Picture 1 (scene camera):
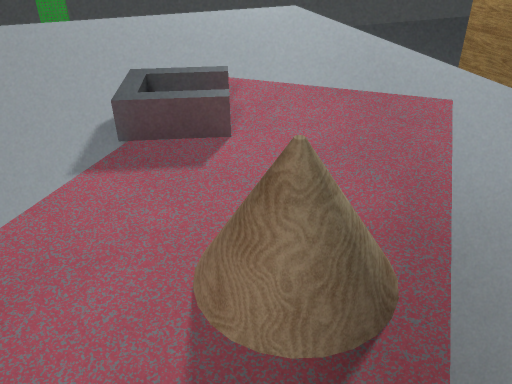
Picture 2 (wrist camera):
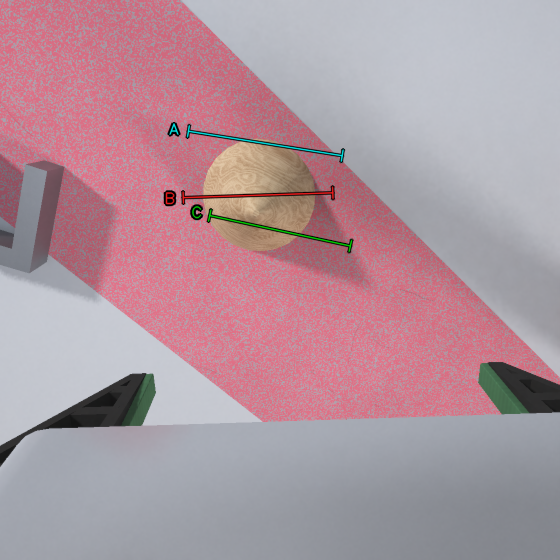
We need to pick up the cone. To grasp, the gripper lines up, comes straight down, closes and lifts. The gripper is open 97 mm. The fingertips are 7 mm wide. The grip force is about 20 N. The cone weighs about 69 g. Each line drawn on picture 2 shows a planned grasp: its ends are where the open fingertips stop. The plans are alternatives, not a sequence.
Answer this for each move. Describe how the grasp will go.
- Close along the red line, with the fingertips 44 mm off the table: It slips out of the fingers as they lift.
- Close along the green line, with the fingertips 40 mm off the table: A finger catches its edge, and pushes it aside.
